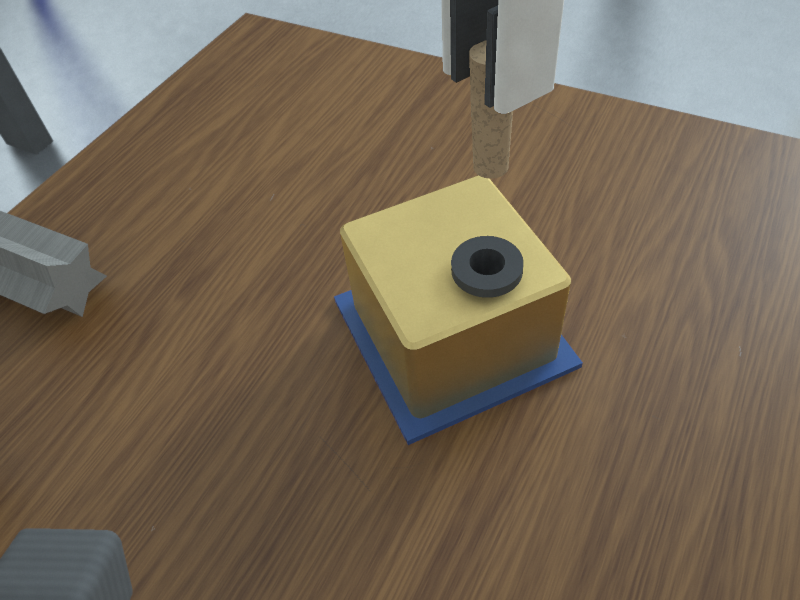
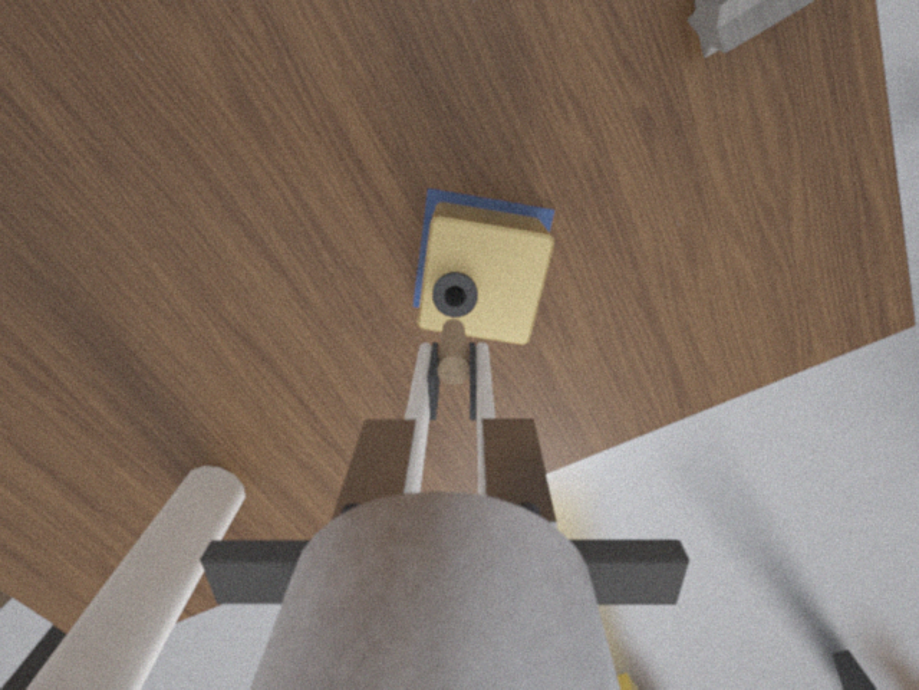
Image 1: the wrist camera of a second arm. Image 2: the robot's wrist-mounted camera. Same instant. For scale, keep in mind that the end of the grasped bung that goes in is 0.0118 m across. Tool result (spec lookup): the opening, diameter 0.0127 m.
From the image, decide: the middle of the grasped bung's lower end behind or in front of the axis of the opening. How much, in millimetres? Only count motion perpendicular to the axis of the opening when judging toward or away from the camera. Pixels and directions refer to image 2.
0 mm
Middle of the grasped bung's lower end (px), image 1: (490, 167)
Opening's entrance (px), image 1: (487, 261)
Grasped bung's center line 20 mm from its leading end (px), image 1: (491, 112)
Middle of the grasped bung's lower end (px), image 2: (453, 329)
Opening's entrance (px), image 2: (455, 296)
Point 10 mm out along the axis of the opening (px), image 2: (454, 303)
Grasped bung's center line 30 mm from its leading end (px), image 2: (453, 359)
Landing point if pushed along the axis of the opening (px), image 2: (455, 296)
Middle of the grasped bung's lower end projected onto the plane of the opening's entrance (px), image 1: (487, 261)
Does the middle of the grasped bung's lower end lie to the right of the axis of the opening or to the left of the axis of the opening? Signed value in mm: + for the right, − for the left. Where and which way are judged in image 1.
0
